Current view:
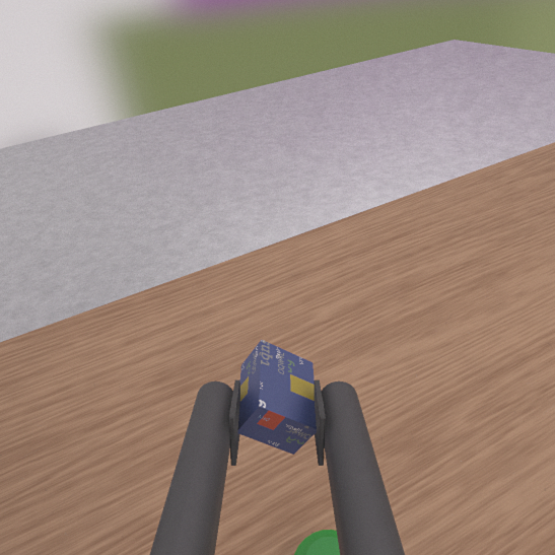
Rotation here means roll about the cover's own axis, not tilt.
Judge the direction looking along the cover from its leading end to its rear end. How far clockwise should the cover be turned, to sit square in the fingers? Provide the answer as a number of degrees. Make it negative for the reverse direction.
31
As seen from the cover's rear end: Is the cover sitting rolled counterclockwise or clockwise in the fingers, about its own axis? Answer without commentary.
clockwise
